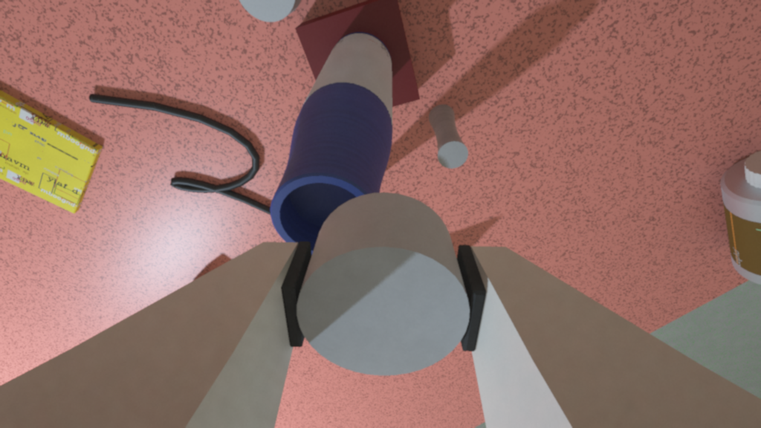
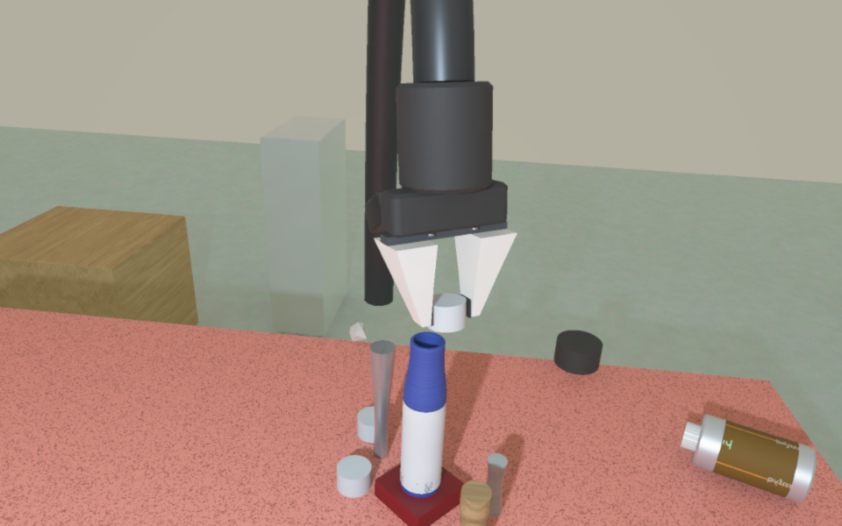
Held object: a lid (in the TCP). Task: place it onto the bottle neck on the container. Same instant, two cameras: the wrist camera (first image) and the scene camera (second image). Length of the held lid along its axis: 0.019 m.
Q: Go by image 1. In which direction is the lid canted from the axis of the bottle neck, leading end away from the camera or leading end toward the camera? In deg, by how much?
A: Away, 8.2 deg
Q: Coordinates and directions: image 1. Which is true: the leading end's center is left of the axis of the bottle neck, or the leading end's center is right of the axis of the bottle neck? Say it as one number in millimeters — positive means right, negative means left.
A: 14
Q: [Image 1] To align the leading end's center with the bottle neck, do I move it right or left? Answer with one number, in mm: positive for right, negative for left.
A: -14
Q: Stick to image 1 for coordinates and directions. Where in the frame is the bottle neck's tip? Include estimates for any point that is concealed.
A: [324, 220]
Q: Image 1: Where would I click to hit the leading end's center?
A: [384, 252]
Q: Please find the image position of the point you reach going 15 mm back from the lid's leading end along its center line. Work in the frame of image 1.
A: [383, 300]
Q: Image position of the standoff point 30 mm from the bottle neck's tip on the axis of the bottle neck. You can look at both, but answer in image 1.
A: [298, 327]
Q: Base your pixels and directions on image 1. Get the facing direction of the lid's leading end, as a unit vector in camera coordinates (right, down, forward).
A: [0.02, -0.48, 0.88]
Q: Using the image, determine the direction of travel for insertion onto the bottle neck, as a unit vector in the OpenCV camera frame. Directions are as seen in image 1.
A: [0.02, -0.60, 0.80]
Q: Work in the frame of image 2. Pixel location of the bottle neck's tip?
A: [427, 340]
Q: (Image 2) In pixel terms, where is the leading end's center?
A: [446, 324]
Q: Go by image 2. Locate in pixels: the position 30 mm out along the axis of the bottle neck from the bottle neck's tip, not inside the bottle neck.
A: [429, 304]
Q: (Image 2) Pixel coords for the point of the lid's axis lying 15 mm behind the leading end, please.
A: [446, 305]
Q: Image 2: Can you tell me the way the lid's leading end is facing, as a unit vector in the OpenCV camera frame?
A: [0.02, 0.96, 0.29]
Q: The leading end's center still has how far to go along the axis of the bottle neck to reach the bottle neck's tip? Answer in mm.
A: 10 mm
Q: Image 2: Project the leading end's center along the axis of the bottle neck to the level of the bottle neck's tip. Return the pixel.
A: [445, 336]
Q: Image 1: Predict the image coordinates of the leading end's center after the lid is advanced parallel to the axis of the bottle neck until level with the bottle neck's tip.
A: [384, 223]
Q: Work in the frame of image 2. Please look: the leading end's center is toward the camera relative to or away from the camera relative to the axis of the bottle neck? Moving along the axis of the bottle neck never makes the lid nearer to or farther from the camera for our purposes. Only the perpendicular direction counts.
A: Away
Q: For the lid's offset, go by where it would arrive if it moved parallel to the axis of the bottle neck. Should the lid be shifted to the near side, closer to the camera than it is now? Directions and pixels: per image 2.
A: Yes
